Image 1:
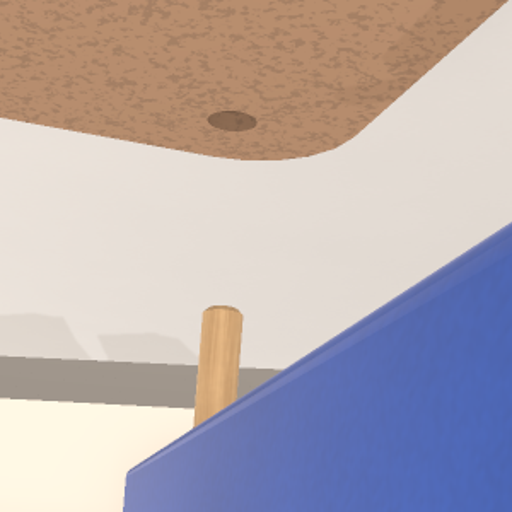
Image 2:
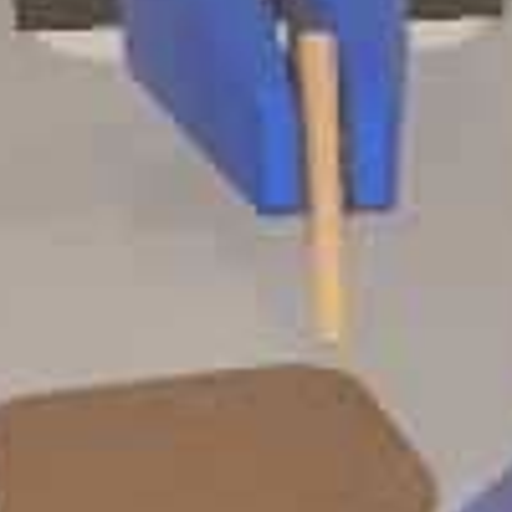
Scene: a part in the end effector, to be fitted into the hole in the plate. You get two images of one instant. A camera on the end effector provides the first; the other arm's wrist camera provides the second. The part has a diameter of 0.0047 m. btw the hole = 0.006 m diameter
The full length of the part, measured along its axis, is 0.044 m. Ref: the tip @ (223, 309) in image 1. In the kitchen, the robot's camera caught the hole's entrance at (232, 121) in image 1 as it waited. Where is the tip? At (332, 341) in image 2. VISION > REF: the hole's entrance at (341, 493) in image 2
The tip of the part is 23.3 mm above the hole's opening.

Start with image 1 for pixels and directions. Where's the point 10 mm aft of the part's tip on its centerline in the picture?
(216, 393)
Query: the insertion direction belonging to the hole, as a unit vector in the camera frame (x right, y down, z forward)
[0.08, -0.99, 0.08]
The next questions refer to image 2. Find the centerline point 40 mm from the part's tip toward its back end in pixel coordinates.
(318, 63)
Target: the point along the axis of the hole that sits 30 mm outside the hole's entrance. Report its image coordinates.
(331, 301)
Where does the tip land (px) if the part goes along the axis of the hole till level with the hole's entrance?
(340, 488)
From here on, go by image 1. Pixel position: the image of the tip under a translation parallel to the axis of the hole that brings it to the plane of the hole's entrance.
(238, 116)
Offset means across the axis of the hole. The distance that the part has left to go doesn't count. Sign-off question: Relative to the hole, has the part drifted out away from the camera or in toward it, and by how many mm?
In toward the camera, 1.6 mm
